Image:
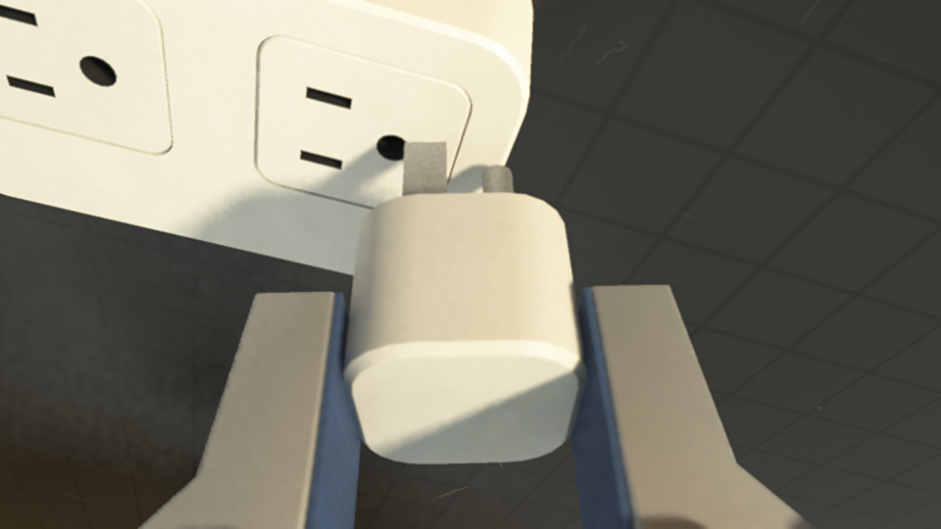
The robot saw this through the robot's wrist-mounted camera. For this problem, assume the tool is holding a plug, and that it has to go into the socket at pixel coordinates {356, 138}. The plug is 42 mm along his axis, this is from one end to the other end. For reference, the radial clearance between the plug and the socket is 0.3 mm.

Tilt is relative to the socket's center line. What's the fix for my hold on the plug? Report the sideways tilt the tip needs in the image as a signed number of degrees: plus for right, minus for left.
7°
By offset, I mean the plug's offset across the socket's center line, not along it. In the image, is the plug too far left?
No
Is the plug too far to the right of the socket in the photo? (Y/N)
Y
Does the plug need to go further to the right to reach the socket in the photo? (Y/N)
N
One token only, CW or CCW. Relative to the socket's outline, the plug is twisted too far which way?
CCW
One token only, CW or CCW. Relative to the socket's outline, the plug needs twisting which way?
CW
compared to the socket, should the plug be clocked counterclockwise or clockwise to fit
clockwise
